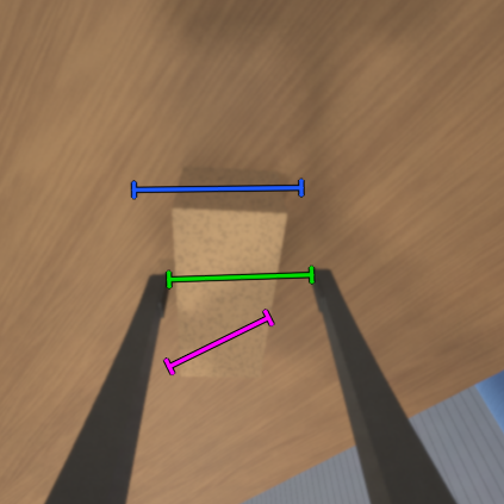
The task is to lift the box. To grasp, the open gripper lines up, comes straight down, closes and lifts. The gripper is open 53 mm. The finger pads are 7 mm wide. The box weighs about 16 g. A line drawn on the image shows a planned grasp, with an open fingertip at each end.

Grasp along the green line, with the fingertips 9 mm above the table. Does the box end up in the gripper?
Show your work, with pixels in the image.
Open fingertips: (169, 279) and (311, 274)
Way in: clear.
The fingers overlap it by 18 mm from their tips.
Width at the pads: 31 mm
Once gripped, the pads press on it head-on.
Weight: about 16 g
Center of mass: (225, 281), 2 mm horizontally from the middle of where it's gripped
The pads can hold that.
Answer: Yes
